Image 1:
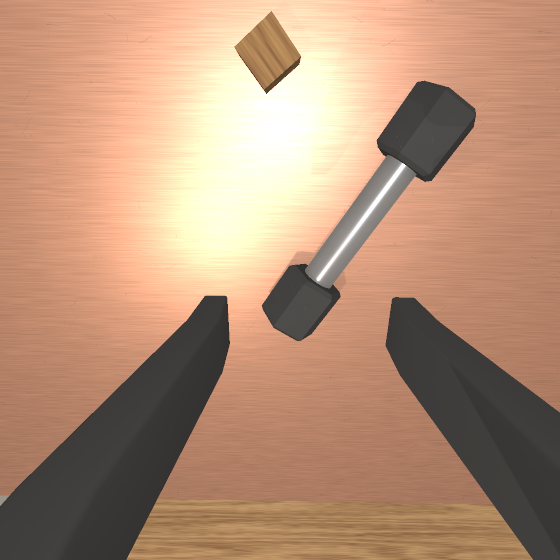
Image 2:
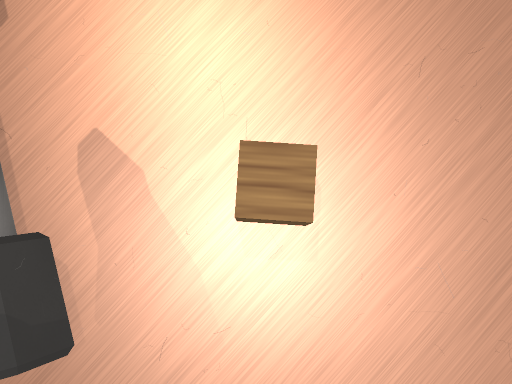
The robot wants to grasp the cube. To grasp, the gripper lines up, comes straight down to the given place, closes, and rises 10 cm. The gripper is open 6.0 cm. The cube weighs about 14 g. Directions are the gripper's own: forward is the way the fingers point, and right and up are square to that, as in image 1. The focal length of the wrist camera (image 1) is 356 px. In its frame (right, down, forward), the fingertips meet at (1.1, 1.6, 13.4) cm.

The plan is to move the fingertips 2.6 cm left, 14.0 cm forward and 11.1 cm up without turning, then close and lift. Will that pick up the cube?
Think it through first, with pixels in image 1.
Open fingertips: (210, 52) and (307, 53)
Their height above the table: 1.9 cm
Way in: clear.
The fingers overlap it by 0.9 cm from their tips.
Width at the pads: 3.9 cm
Once gripped, the pads press on it head-on.
Weight: about 14 g
Center of mass: (268, 56), 0.1 cm horizontally from the middle of where it's gripped
The pads can hold that.
Answer: Yes
